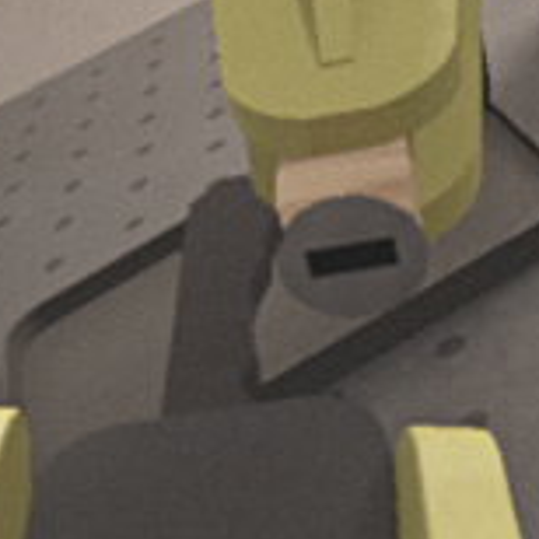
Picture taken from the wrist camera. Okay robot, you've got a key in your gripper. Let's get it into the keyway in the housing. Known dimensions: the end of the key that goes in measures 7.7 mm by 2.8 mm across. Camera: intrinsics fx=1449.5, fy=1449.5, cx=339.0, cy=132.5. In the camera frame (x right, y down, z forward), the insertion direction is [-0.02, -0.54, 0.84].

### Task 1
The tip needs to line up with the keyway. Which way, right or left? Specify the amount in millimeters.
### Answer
Right, 10 mm
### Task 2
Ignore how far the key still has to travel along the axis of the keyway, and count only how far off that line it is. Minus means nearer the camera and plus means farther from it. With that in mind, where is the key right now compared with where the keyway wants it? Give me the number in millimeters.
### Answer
-8 mm
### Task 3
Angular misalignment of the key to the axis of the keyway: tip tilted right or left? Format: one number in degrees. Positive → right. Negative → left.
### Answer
1
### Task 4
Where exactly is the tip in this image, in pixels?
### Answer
(240, 188)
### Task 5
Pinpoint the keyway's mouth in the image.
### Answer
(352, 257)
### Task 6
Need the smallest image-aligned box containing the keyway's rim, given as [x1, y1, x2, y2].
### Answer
[303, 235, 400, 278]
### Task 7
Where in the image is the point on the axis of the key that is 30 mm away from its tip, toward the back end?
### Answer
(216, 452)
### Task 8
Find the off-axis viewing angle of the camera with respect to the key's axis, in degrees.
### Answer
36°
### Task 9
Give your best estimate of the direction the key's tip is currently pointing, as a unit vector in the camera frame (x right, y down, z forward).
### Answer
[0.00, -0.56, 0.83]
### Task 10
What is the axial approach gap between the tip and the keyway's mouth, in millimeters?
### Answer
1 mm
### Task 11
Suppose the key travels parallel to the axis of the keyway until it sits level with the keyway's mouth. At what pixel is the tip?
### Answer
(240, 180)
